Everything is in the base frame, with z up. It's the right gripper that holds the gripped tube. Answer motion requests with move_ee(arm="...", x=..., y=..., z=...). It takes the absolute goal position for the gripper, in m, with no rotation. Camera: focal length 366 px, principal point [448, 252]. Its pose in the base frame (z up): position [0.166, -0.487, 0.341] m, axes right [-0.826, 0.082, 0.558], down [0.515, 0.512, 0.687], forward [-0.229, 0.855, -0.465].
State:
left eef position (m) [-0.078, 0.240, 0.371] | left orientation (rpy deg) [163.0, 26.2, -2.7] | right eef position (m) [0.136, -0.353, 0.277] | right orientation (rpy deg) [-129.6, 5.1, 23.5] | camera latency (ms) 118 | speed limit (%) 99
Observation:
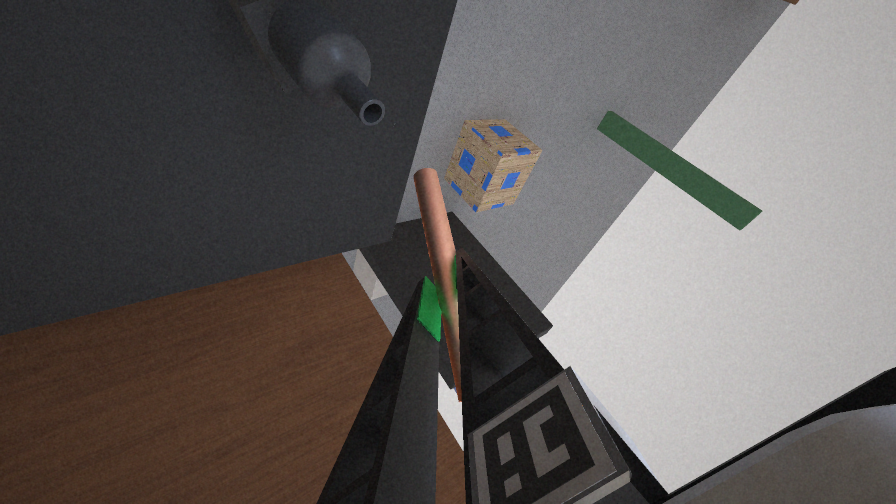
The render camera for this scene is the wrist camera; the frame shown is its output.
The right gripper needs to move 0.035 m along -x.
move_ee(arm="right", x=0.101, y=-0.353, z=0.277)

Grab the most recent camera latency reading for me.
118 ms
